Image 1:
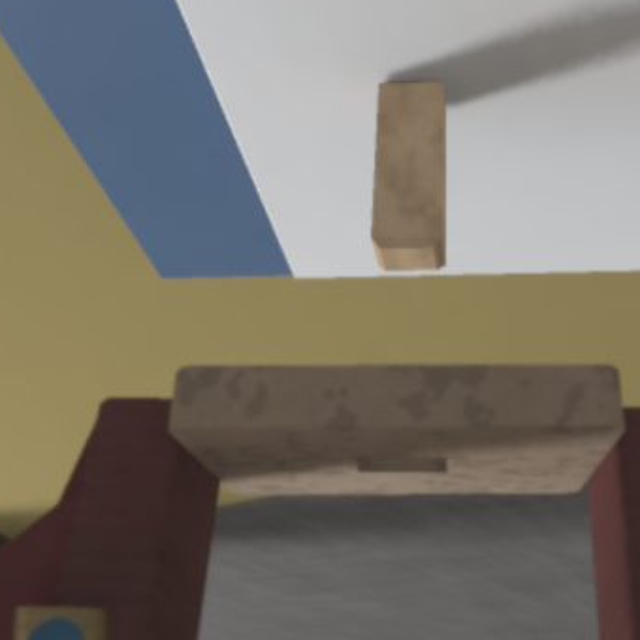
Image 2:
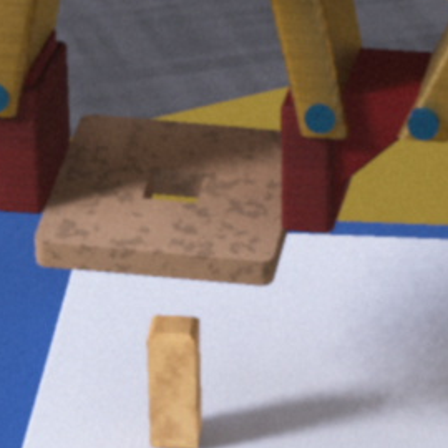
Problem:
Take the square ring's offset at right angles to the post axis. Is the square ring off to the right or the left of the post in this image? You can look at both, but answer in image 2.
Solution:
The right

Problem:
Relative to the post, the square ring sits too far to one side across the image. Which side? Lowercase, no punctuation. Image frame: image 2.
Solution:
right

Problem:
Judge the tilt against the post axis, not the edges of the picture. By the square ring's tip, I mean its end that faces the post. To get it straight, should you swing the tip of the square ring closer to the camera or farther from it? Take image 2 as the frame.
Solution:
closer

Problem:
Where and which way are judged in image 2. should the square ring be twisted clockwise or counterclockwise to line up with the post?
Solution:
counterclockwise

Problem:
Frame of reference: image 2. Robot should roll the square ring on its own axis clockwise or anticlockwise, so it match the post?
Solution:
anticlockwise

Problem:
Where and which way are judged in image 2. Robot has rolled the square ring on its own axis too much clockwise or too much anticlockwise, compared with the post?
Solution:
clockwise

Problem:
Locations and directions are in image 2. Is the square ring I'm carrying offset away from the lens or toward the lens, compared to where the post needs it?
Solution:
It's offset away from the lens.

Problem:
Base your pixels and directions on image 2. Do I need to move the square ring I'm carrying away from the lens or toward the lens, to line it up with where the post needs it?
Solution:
I need to move it toward the lens.
